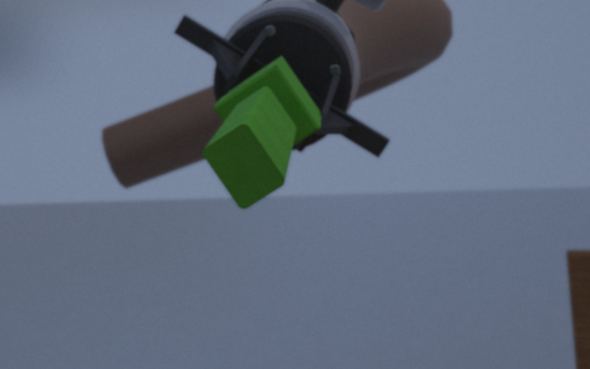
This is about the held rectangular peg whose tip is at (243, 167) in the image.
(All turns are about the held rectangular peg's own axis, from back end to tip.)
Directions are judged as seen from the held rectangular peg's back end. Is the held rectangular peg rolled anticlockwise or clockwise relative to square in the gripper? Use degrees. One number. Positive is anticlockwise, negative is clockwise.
+24
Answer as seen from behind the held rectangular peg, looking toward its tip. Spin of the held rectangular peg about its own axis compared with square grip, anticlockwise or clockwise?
anticlockwise
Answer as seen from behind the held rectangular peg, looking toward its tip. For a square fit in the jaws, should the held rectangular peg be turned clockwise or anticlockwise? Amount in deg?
clockwise, 24°
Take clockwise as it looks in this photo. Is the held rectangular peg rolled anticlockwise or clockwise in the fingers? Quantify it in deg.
clockwise, 24°
